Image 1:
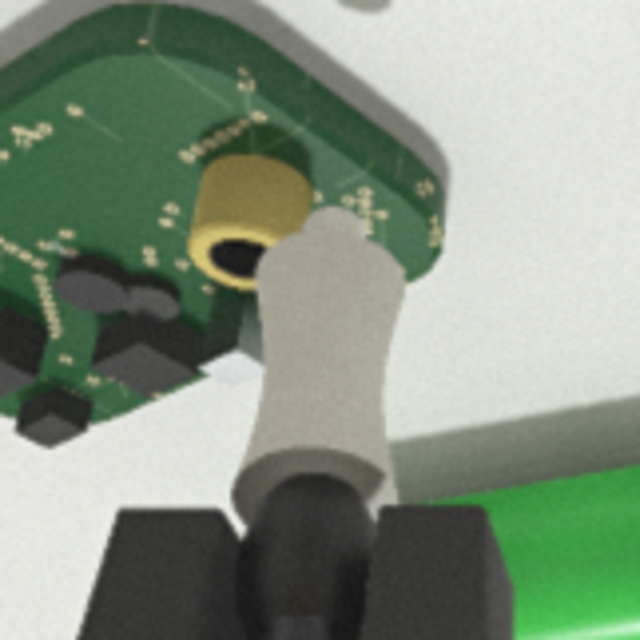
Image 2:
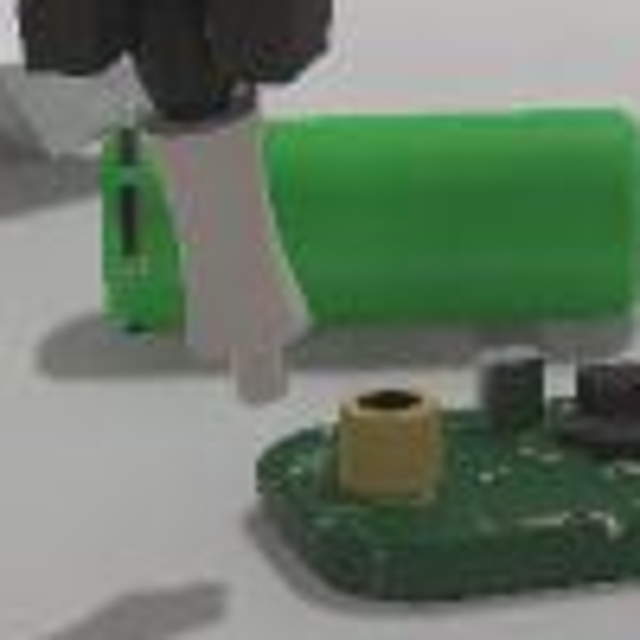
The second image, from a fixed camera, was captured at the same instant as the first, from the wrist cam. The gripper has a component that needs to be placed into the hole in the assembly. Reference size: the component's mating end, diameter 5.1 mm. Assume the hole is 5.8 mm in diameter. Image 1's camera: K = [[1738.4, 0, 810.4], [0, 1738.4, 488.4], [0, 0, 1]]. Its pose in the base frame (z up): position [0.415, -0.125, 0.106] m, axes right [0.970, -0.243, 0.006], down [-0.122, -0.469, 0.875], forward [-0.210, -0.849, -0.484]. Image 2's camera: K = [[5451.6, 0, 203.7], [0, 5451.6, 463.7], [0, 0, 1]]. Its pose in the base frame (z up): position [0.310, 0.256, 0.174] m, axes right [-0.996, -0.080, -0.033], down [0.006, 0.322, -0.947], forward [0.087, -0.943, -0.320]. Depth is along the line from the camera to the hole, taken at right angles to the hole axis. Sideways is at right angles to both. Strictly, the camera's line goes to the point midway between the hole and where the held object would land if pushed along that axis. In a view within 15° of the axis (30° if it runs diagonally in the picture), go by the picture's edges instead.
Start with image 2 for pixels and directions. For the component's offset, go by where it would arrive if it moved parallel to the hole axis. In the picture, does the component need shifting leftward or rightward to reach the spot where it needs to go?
It needs shifting rightward.

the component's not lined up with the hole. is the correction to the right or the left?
to the right

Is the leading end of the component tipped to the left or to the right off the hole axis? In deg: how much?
right, 10°

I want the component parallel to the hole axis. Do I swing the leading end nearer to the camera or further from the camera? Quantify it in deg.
nearer, 8°

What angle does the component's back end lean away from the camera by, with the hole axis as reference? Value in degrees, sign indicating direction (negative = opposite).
-8

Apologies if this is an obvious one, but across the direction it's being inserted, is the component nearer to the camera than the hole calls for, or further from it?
nearer

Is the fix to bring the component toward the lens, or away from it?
Away from the lens, 4 mm.
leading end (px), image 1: (335, 229)
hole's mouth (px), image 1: (244, 259)
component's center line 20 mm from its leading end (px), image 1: (322, 402)
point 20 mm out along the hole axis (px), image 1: (208, 456)
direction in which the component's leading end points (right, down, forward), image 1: [-0.13, -0.76, 0.64]
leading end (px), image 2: (263, 393)
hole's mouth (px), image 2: (389, 401)
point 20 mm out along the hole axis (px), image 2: (384, 198)
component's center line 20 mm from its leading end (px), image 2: (219, 203)
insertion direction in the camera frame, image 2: [0.03, 0.95, 0.32]
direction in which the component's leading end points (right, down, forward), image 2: [0.21, 0.87, 0.45]
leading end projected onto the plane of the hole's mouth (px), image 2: (264, 418)
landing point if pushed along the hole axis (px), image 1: (339, 206)
